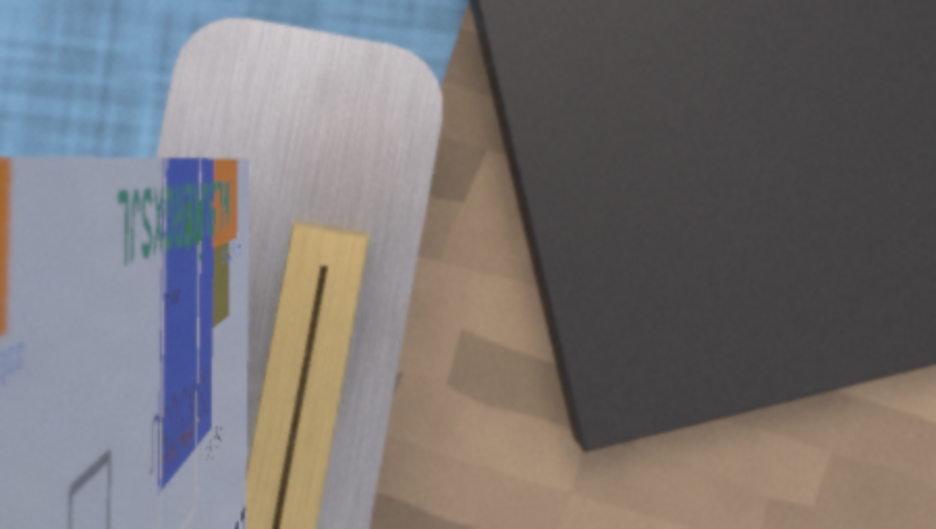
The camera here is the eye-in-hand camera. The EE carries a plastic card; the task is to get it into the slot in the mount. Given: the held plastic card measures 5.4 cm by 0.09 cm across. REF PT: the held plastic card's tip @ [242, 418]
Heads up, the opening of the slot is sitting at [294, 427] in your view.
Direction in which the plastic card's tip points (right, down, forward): [0.01, 0.10, 1.00]

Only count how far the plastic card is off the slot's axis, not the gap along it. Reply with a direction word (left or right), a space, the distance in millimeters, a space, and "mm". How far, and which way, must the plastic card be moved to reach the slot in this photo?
right 1.5 mm

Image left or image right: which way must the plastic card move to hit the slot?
Image right

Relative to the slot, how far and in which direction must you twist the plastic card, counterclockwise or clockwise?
Twist it 10.3° clockwise.

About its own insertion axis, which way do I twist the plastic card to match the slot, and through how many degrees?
Clockwise, through 10.3 degrees.
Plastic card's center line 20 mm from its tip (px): [211, 462]

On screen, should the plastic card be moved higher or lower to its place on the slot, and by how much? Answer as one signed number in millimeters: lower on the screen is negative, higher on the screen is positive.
-18.1 mm

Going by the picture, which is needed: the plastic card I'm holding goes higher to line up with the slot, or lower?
lower
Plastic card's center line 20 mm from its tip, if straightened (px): [223, 463]
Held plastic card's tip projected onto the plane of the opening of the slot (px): [286, 317]
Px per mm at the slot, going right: 6.0
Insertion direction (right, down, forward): [-0.04, 0.09, 0.99]
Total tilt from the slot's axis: 3.0 deg
